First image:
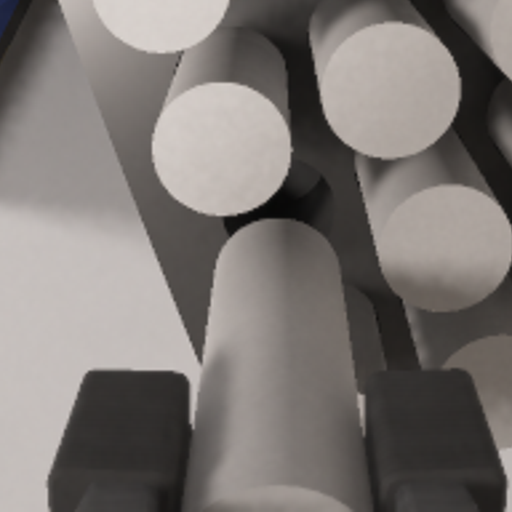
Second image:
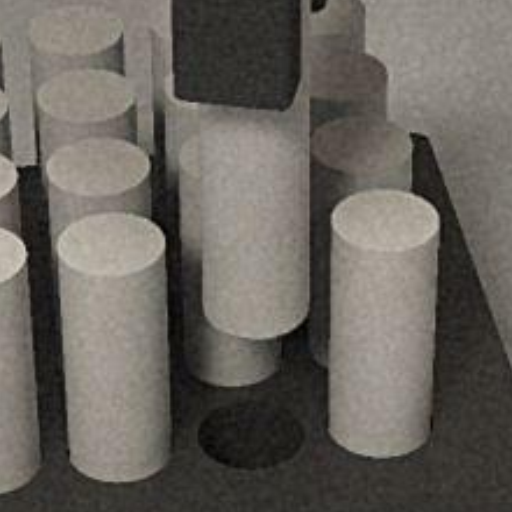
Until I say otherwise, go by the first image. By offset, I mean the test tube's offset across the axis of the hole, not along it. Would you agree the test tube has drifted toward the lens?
No

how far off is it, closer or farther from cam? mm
farther, 1.1 mm
